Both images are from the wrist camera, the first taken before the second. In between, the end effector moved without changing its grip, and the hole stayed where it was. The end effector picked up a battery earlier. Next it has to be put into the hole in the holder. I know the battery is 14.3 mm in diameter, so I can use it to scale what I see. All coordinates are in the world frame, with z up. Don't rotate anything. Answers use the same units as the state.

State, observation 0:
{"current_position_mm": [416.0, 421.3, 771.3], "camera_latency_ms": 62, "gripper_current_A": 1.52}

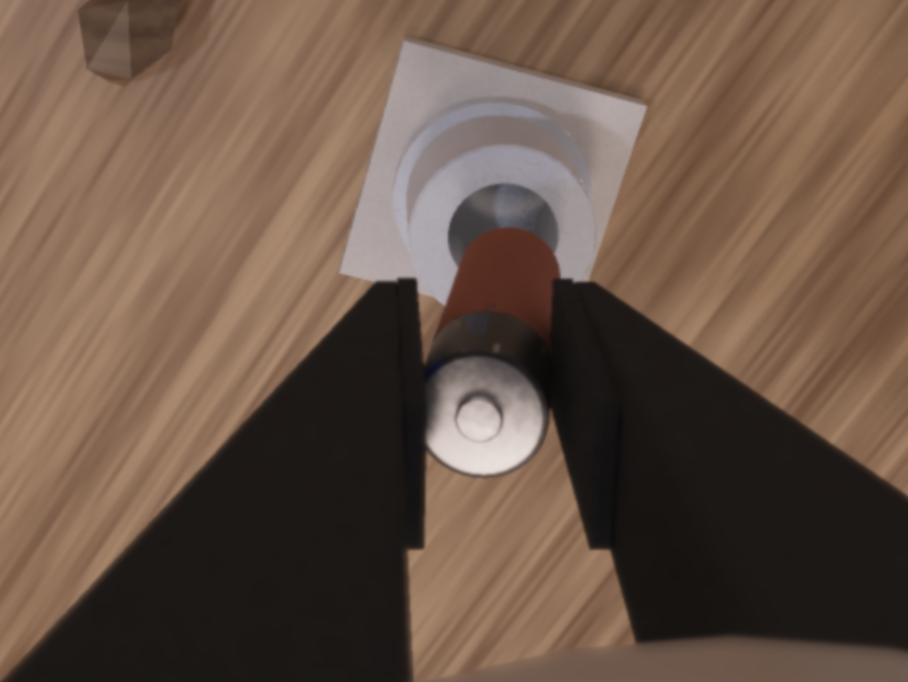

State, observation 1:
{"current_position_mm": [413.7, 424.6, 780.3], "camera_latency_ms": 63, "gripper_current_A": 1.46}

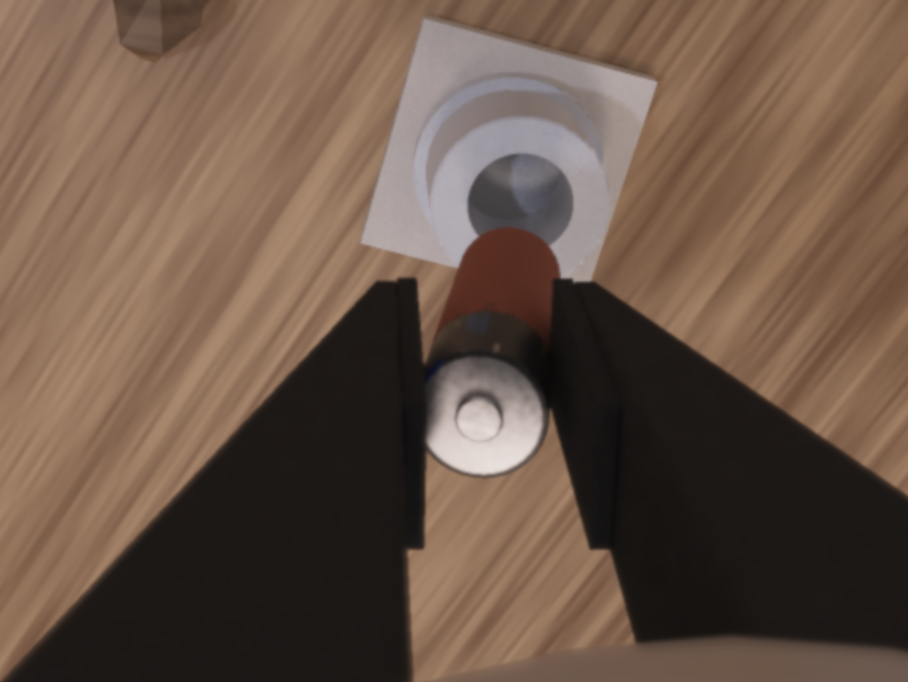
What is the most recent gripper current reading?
1.46 A
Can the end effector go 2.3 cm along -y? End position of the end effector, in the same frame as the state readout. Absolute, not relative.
[413.7, 401.6, 780.3]
